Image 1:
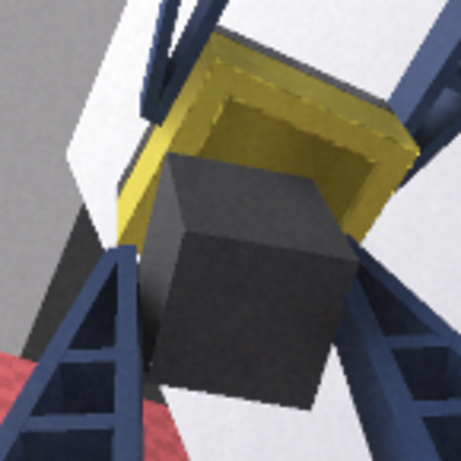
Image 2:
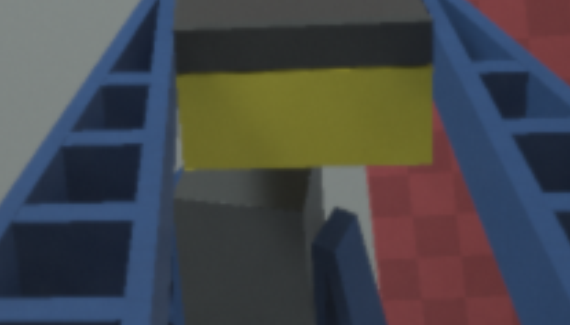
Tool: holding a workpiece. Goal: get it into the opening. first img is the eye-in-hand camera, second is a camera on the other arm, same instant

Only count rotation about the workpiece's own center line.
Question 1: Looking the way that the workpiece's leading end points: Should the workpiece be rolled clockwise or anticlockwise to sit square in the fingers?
Anticlockwise
